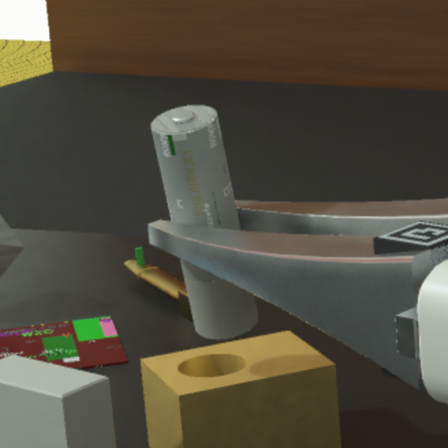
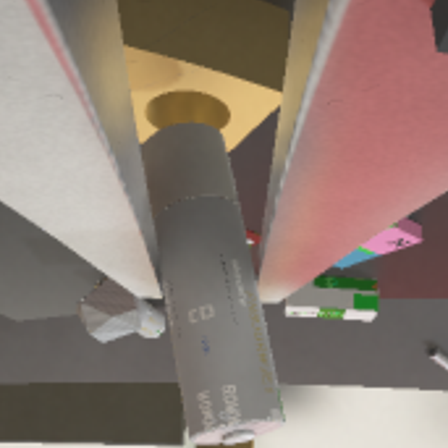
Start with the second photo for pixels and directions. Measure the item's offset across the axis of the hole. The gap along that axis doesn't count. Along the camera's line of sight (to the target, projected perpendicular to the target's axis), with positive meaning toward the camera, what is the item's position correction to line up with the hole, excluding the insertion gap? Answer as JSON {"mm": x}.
{"mm": -7.9}
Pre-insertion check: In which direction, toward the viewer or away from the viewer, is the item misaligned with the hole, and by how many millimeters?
Toward the viewer, 7.9 mm
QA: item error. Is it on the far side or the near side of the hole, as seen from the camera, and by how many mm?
Near side, 7.9 mm
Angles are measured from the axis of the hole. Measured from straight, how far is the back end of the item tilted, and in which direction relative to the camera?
5°, toward the camera
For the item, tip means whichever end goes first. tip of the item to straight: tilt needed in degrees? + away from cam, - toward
-5°
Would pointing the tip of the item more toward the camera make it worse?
No
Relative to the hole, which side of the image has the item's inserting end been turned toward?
Left
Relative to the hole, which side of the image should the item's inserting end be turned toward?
Right
